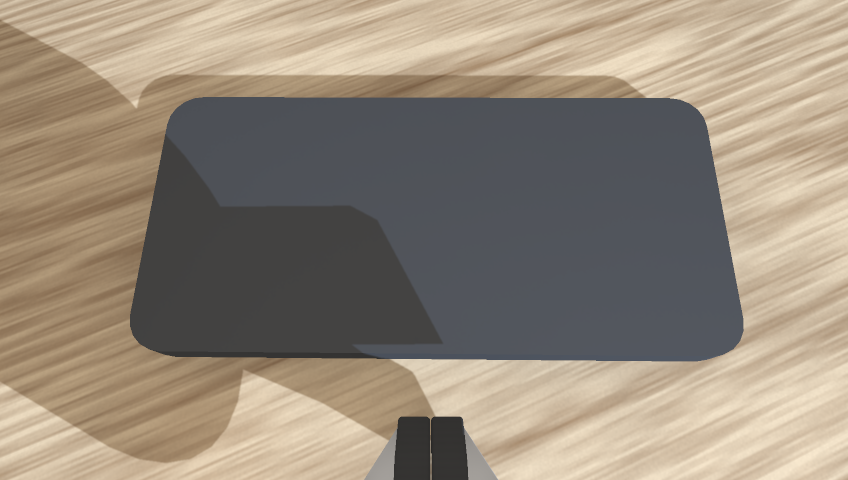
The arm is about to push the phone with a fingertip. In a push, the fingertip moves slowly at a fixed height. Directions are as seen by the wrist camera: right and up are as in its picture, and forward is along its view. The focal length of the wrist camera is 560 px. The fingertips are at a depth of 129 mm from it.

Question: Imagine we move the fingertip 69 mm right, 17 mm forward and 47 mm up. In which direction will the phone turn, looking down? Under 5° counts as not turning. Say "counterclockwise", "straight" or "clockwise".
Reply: counterclockwise
